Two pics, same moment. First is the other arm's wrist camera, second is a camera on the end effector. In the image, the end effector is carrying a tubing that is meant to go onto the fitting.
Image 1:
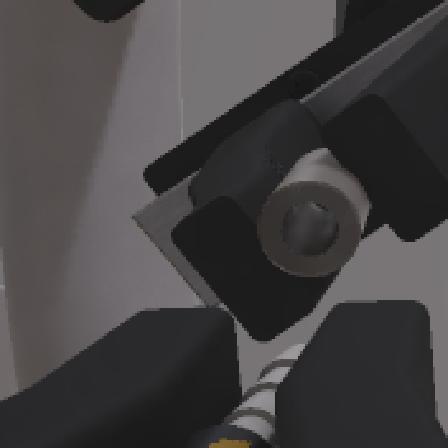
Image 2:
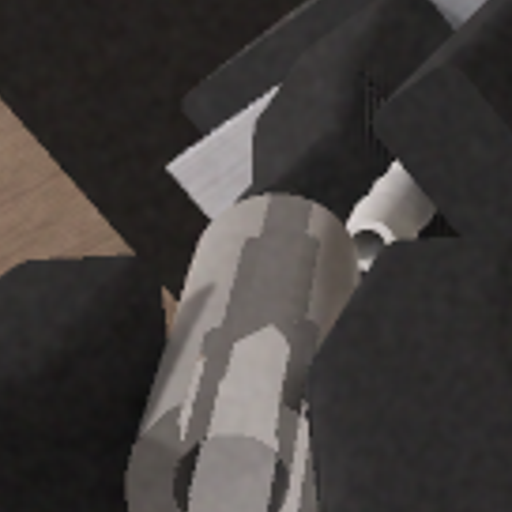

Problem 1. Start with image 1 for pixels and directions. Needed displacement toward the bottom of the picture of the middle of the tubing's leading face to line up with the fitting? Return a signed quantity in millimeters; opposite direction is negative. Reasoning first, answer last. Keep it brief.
Leading end at (309, 229), fitting at (303, 365)
Gap along the axis ≈ 26.4 mm
Pushed straight on, it lands at (234, 312)
Its miss has a component of 55.2 px toward the top of the picture
Scale that way ≈ 12.86 px/mm
Offset = 55.2 / 12.86 = 4.3 mm
So: +4.3

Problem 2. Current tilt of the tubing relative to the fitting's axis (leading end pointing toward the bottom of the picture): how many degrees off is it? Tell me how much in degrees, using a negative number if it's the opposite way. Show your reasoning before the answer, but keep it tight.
Leading end at (309, 229)
30 mm back along its center line: (328, 193)
If it were straight, that would be at (371, 160)
The difference has a component of 30.5 px toward the bottom of the picture
At about 9.62 px/mm, that's 30.5 / 9.62 = 3.2 mm
Its tail end leans asin(3.2 / 30) = 6° that way, so its leading end points toward the top of the picture
So: -6

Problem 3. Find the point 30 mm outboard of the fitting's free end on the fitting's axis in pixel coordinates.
(375, 264)

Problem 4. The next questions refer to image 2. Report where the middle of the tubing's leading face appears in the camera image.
(278, 267)

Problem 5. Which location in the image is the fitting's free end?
(368, 245)

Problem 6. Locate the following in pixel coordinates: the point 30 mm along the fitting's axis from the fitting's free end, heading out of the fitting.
(245, 396)

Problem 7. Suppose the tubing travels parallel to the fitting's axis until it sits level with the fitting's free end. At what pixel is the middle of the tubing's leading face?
(382, 151)
